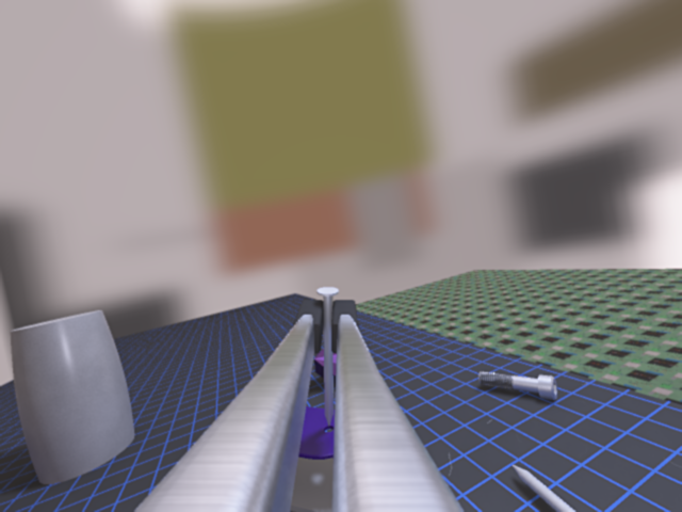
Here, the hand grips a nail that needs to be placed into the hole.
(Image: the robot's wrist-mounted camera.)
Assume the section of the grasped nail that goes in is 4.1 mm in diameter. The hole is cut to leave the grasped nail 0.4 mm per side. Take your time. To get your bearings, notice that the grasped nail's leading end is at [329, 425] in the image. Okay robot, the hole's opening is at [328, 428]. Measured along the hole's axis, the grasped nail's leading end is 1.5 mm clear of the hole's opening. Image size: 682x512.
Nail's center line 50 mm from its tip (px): [328, 326]
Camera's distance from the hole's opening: 16.4 cm
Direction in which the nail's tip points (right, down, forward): [0.00, 0.98, 0.21]
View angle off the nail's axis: 49.0°
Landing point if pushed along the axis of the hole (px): [329, 428]
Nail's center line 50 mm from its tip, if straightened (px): [315, 321]
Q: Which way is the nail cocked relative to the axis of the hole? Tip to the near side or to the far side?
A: Far side
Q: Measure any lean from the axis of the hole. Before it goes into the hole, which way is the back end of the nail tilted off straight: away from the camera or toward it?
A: The back end is tilted 9.2° toward the camera.
